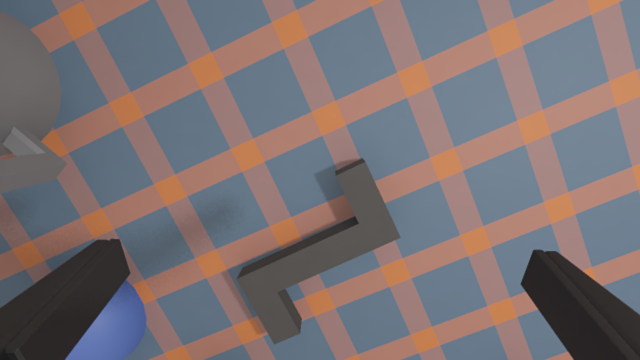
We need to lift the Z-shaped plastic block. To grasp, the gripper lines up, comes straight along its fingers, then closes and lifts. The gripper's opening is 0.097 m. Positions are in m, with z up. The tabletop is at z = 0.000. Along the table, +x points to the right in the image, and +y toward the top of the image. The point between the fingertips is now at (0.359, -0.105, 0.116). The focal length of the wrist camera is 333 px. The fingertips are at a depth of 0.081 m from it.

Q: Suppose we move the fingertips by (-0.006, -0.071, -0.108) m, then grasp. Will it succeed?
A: Yes

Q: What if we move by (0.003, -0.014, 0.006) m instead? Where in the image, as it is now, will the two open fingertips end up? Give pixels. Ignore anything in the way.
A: (129, 323) and (545, 335)

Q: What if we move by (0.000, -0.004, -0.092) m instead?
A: (231, 188) and (420, 192)

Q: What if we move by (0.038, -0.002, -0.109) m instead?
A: (306, 177) and (479, 181)
